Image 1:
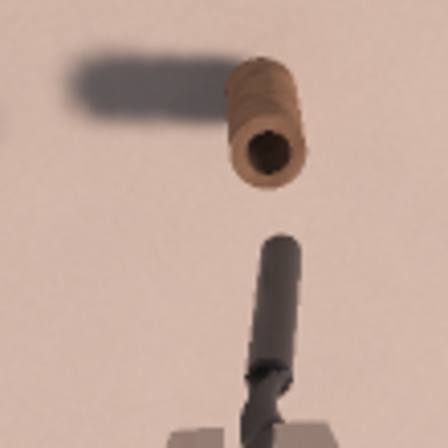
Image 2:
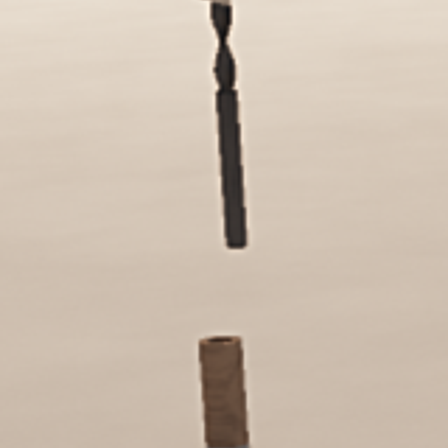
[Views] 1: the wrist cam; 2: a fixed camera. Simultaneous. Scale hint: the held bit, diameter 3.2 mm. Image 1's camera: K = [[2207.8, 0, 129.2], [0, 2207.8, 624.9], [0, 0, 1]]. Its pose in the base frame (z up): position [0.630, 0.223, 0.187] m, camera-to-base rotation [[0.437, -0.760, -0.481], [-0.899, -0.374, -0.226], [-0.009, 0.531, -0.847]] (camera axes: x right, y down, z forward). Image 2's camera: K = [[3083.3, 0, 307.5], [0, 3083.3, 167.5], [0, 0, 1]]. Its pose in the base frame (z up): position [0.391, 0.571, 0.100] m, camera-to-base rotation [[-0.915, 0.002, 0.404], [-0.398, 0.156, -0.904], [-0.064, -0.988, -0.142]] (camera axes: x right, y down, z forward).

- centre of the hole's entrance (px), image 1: (268,152)
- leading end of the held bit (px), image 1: (281,252)
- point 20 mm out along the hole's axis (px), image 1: (280,248)
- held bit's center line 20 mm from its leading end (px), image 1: (270,364)
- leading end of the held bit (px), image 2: (236,247)
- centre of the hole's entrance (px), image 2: (220,340)
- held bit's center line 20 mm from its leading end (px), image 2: (227,108)
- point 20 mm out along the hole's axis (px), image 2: (210,200)
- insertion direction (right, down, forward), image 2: [0.06, 0.99, 0.14]
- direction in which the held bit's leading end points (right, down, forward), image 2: [0.06, 0.97, 0.23]
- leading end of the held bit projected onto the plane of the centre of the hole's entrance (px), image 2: (243,337)
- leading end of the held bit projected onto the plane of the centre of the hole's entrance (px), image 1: (273,191)
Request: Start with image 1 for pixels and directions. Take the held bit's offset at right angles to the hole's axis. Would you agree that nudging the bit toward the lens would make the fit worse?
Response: No
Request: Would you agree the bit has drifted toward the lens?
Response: No
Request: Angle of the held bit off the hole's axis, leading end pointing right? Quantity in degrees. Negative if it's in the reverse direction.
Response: +5
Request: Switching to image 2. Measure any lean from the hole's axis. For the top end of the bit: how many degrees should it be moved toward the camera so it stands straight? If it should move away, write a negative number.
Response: -5°
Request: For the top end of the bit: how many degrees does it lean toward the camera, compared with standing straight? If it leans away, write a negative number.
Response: +5°
